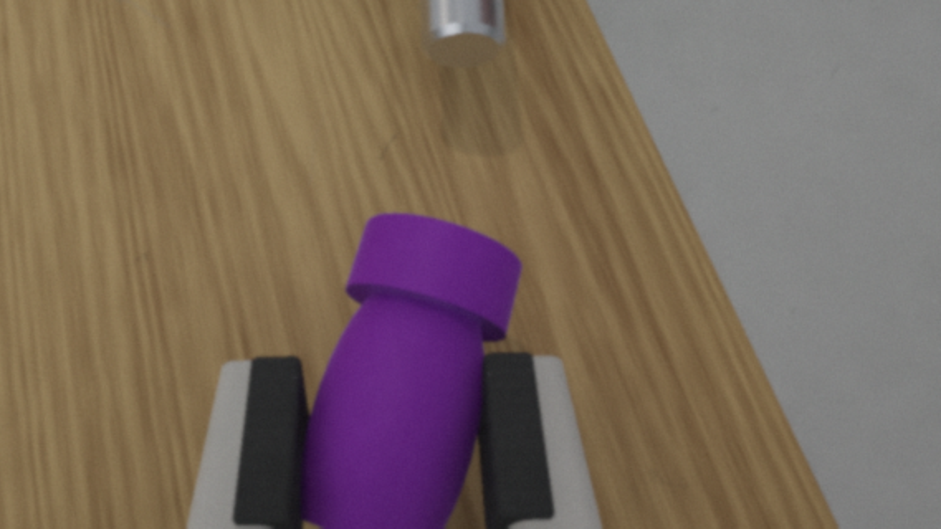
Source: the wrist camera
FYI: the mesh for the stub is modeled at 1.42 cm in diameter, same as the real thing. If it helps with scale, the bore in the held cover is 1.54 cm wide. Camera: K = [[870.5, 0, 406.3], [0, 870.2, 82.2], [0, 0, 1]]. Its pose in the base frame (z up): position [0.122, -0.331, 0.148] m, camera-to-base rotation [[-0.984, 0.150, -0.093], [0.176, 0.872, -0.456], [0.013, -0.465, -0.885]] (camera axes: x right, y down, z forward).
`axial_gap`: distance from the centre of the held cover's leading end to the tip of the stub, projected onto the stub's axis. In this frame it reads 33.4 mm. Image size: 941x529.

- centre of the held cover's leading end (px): (443, 245)
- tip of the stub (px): (463, 50)
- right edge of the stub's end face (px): (499, 49)
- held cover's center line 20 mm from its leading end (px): (405, 382)
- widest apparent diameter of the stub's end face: 72 px
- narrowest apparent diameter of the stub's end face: 35 px
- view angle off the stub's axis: 60°
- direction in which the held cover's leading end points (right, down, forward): [0.28, -0.86, 0.43]
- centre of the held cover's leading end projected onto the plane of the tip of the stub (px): (435, 47)
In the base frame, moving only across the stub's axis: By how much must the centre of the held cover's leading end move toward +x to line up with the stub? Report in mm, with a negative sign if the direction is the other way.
-4.6
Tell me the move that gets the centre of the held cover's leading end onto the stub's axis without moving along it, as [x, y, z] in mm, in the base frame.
[-4.6, 0.7, -1.1]
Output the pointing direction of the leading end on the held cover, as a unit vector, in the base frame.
[-0.44, -0.90, 0.02]
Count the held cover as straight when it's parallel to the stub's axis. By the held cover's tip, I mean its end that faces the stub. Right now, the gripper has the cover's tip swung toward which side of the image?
Right
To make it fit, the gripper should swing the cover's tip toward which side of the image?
Left
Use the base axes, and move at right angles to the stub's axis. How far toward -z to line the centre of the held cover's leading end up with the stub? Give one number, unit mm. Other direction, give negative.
1.1
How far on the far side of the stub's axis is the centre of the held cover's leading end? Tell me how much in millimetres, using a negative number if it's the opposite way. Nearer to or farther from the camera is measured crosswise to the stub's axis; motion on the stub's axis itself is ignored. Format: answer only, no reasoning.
-1.5
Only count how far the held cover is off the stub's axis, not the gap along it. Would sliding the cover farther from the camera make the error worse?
No
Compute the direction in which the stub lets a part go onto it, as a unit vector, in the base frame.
[-0.16, -0.99, 0.00]
